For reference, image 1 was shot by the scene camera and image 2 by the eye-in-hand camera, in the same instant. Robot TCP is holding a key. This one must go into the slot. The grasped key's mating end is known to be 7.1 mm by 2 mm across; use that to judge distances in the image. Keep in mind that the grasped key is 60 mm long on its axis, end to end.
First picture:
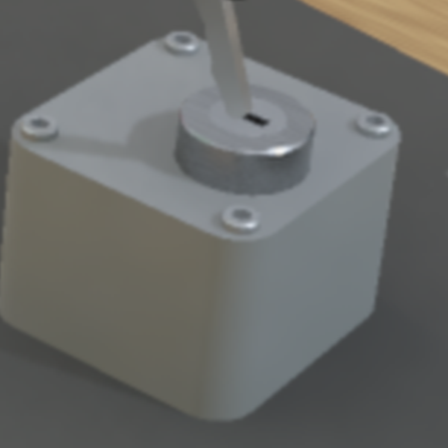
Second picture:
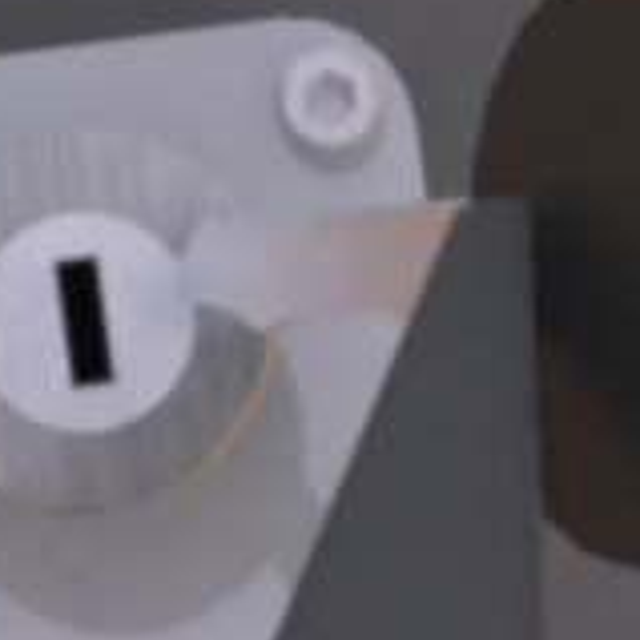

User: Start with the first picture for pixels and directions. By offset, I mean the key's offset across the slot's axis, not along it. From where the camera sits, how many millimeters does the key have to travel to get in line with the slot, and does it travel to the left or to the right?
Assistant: 2.0 mm, to the right
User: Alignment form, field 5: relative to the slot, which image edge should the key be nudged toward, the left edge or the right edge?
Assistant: Right edge
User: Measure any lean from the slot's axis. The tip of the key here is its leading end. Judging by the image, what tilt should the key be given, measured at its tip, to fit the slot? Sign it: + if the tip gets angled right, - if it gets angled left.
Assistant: -12°
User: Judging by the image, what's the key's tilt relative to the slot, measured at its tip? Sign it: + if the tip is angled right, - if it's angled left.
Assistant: 12°
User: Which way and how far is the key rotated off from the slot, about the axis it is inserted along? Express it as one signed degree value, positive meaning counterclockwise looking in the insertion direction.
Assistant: -7°
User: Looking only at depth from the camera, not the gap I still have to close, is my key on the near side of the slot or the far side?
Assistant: It's on the near side.
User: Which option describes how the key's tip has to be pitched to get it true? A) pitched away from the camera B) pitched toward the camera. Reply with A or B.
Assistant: B
